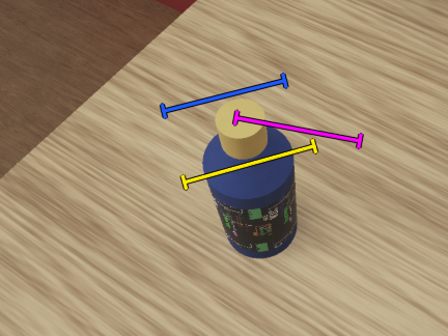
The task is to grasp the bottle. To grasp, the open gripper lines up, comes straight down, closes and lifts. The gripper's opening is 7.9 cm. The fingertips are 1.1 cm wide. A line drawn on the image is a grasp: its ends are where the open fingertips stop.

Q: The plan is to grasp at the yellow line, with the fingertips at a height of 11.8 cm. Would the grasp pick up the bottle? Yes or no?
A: No
